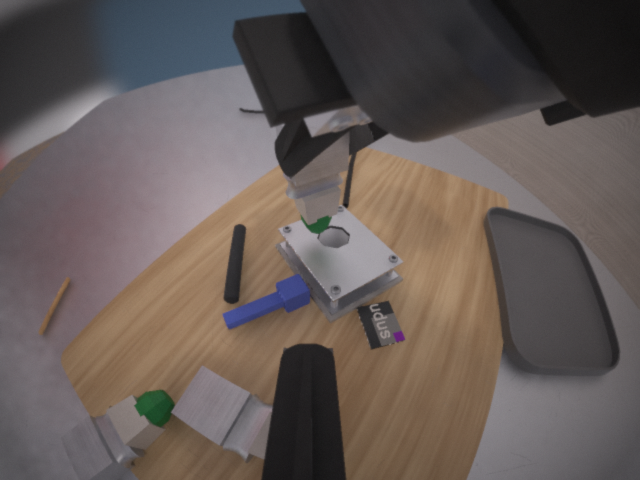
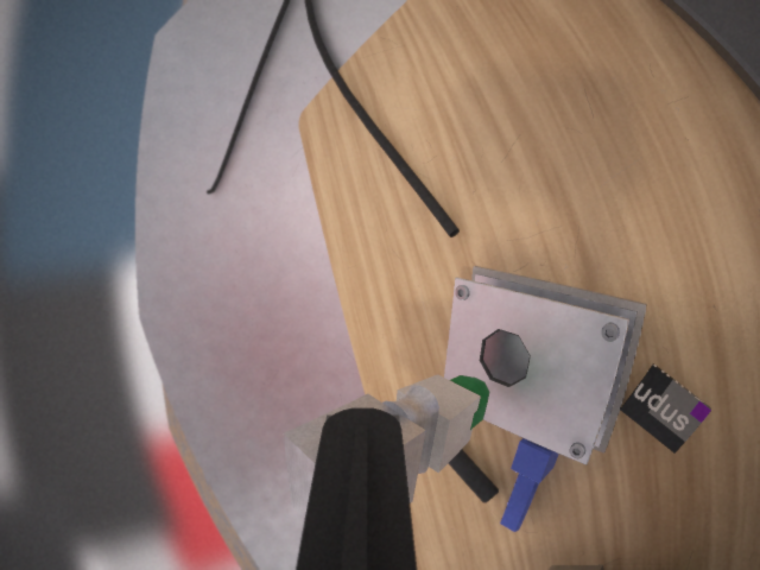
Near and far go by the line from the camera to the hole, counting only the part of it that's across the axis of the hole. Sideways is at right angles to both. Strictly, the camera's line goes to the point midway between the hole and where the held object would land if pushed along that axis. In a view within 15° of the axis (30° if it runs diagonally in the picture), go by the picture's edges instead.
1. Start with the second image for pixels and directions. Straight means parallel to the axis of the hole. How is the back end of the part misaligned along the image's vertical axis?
Tilted down
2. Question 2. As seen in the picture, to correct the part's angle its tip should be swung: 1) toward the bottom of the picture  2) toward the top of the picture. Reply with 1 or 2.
1
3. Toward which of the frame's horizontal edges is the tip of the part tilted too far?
Toward the top edge
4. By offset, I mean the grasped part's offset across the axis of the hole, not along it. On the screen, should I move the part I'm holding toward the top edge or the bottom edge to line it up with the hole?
top
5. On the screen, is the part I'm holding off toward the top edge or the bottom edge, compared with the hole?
bottom
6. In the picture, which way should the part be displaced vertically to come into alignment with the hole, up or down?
Up
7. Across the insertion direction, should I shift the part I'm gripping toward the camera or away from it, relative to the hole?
I should shift it toward the camera.
